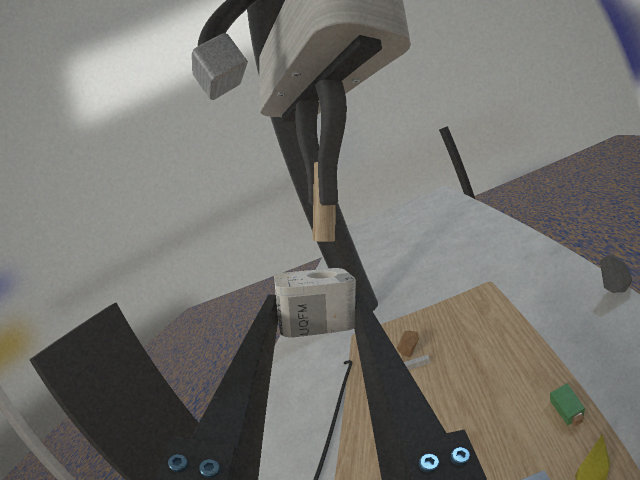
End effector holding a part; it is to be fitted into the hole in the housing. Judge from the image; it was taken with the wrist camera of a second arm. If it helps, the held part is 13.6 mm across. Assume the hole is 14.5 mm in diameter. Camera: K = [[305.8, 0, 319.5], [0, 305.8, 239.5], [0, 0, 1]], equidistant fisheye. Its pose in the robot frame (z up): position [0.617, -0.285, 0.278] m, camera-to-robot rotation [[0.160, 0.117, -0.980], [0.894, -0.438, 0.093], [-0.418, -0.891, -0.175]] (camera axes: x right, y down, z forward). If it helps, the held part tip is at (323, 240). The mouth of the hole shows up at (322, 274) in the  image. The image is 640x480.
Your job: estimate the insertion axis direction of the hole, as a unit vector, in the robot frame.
[0.00, -0.38, -0.93]
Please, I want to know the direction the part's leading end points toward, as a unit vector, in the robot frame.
[0.02, -0.45, -0.89]
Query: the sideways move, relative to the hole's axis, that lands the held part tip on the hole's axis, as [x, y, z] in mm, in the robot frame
[33.0, -6.7, 2.7]
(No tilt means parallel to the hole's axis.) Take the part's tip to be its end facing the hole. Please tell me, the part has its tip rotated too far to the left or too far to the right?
Too far to the left.
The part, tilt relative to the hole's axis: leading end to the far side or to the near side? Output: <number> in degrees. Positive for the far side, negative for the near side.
-2
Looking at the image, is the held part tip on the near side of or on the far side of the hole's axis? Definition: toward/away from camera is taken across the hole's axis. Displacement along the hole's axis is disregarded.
Far side
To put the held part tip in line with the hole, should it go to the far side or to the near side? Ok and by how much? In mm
33.8 mm to the near side
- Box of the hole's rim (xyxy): [307, 271, 336, 278]
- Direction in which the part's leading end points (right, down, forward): [-0.02, 0.99, 0.10]
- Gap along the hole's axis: 12.9 mm
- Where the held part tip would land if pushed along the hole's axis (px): (324, 261)
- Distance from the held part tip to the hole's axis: 33.8 mm
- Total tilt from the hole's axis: 5°
